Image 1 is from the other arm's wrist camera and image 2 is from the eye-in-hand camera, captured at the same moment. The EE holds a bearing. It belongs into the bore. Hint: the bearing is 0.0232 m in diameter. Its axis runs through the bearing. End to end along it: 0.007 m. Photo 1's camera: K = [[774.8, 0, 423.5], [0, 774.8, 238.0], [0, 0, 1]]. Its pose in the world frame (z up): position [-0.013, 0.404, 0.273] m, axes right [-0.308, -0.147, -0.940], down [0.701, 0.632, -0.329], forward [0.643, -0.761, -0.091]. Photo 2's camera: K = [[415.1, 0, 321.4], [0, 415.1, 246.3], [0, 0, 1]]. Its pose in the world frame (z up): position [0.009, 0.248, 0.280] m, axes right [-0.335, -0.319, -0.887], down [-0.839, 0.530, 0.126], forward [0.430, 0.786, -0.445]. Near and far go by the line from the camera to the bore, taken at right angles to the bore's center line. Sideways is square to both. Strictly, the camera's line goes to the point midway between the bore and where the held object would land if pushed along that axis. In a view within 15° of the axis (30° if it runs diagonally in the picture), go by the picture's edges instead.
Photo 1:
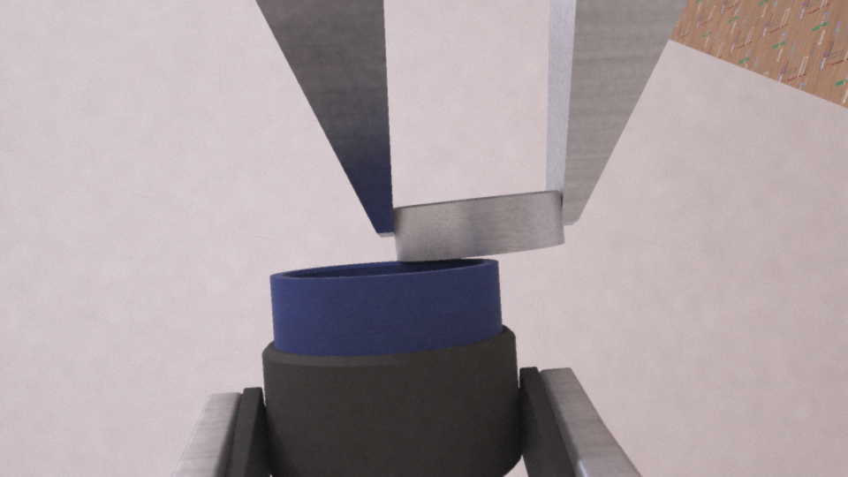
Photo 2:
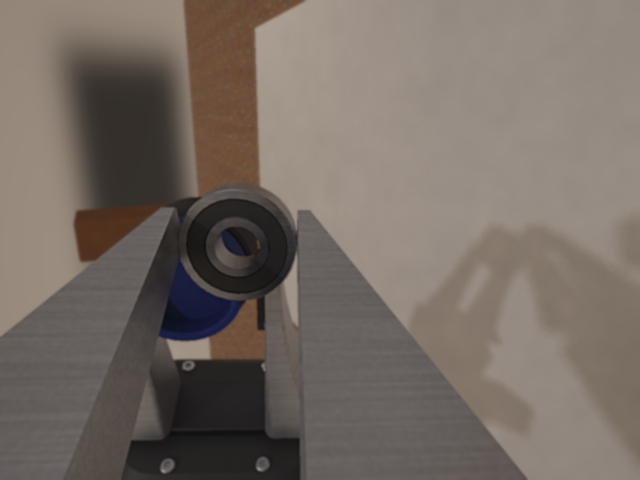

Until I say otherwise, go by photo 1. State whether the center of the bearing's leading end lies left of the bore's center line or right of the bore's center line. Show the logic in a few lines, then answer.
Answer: Leading end at (480, 251), bore at (384, 267)
Gap along the axis ≈ 0.7 mm
Pushed straight in, it lands at (480, 255)
Its miss has a component of 96.1 px right
Scale that way ≈ 7.68 px/mm
Offset = 96.1 / 7.68 = 12.5 mm
Answer: right
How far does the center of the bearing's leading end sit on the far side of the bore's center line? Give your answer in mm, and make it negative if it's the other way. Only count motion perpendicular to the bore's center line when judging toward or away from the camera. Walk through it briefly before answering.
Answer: Photo 1: leading end at (480, 251), bore at (384, 267)
Photo 2: leading end at (242, 237), bore at (181, 286)
Let g be the gap along the axis, d the offset away from photo 1's camera, and s the offset to the right in photo 1
s ≈ 12.5 mm
In photo 1 it looks 1.4 mm out along the axis: 1.0 g + 0.06 d = 1.4
In photo 2 it looks -14.9 mm out along the axis: 0.46 g - 0.8 d - 0.39 s = -14.9
Solving: g = 0.6 mm, d = 12.9 mm
Answer: 12.9
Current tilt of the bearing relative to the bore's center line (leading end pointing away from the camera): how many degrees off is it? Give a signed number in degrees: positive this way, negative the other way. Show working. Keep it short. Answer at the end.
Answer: If it were straight, the bearing would be seen about 87° from end-on
It's seen about 87° from end-on
Its rear end leans 87 - 87 = 0°
Answer: 0
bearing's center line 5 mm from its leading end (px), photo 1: (476, 215)
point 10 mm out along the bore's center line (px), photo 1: (379, 185)
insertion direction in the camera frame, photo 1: [0.06, 1.00, 0.03]
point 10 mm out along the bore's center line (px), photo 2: (169, 307)
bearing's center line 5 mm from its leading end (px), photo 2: (238, 244)
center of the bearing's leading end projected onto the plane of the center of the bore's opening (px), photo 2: (242, 236)
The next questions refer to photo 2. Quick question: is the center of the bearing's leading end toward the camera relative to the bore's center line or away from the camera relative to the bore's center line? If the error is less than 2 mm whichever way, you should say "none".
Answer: toward
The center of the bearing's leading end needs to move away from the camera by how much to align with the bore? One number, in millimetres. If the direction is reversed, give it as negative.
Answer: 16.6
